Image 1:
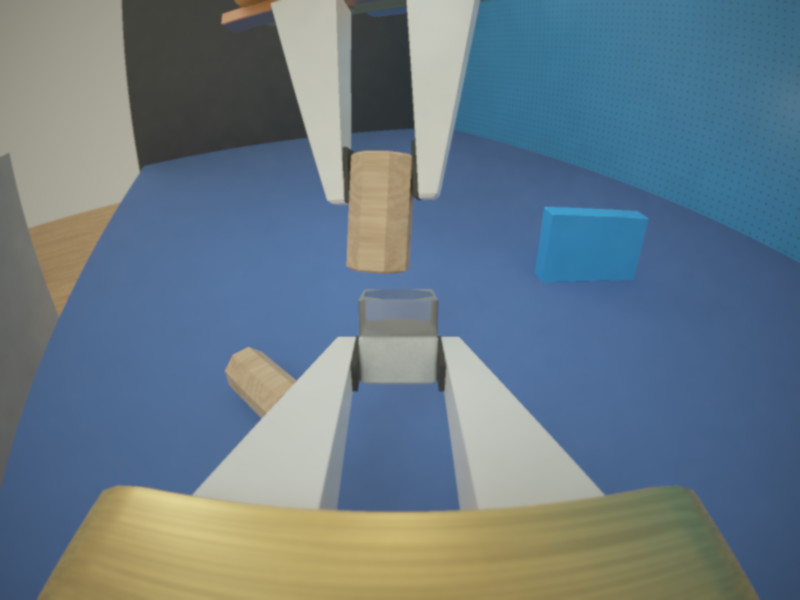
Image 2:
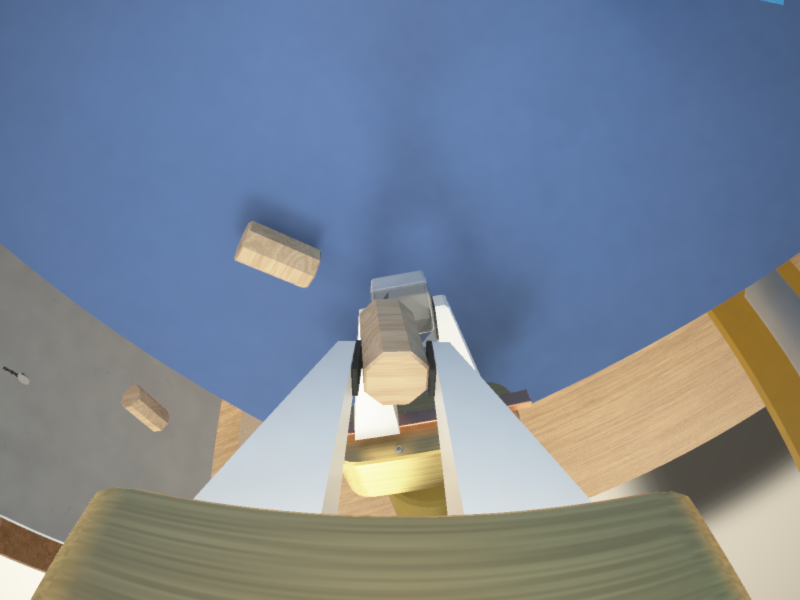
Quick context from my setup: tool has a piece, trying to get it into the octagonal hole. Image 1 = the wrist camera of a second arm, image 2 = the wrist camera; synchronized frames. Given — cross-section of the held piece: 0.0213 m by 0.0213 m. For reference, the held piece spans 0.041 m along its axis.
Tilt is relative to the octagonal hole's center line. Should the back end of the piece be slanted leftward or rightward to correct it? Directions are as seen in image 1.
It should be slanted leftward.

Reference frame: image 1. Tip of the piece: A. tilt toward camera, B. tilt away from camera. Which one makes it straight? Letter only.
A

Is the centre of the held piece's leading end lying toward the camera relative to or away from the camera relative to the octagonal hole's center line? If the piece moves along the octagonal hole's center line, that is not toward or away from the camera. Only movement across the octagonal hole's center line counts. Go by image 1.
Away

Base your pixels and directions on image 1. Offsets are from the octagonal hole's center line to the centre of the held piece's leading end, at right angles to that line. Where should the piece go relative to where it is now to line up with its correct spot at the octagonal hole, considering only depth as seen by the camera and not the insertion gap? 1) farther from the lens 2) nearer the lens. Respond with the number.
2
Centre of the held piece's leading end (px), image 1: [378, 269]
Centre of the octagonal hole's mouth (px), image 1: [398, 293]
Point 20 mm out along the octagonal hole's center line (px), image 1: [398, 236]
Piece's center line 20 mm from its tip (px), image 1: [380, 214]
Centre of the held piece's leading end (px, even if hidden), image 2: [385, 321]
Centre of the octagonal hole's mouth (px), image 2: [404, 324]
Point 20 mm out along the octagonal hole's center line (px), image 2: [408, 347]
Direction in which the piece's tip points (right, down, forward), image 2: [-0.11, -0.42, 0.90]
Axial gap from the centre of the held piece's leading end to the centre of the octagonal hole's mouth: 7.9 mm
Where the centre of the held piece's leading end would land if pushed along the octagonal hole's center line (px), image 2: [385, 313]
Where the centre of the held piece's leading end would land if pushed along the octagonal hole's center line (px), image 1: [378, 291]
